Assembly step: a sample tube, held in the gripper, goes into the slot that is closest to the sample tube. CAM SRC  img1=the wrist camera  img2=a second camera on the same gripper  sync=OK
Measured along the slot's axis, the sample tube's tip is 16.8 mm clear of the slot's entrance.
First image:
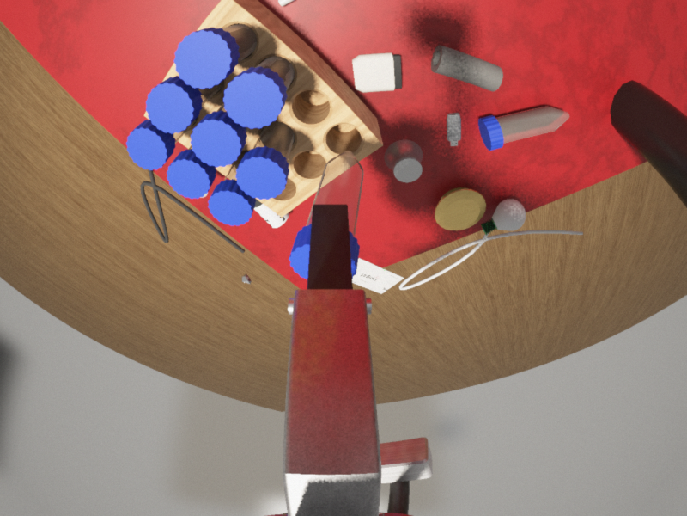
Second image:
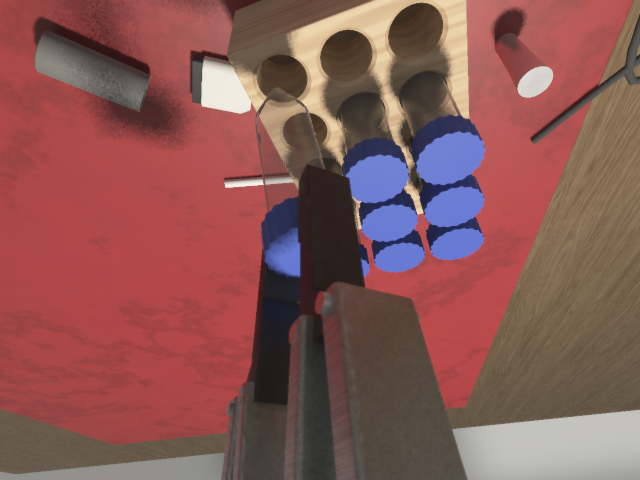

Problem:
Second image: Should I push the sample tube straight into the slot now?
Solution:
Not yet. Swing the sample tube's tail end 7° left, pivoting on its tip. Shift the sample tube 2.7 mm right and 3.1 mm to the far side. Then slide it straight in.
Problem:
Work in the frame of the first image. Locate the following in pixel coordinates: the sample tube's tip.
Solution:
(348, 154)
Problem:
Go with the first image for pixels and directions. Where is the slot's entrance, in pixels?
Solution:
(343, 141)
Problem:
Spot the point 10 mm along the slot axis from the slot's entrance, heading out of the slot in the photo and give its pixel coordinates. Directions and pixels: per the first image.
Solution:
(343, 147)
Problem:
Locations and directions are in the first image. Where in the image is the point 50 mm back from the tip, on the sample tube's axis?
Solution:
(337, 198)
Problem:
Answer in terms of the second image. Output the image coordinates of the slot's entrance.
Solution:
(282, 81)
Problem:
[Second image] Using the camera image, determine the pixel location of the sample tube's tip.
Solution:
(276, 93)
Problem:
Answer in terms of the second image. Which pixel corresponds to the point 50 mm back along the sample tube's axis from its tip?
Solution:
(290, 159)
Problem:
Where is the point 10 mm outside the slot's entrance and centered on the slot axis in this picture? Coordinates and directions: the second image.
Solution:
(282, 91)
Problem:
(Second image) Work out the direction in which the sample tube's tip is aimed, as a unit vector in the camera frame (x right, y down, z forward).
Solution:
[-0.18, -0.79, 0.59]
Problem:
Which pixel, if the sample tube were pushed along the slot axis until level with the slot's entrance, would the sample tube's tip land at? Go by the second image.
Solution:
(277, 75)
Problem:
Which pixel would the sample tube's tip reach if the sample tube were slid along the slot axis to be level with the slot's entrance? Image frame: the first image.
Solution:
(348, 143)
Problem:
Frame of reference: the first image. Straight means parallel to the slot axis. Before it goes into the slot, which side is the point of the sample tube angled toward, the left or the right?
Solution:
It's angled toward the right.
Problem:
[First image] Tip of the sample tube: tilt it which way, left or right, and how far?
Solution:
7° to the left
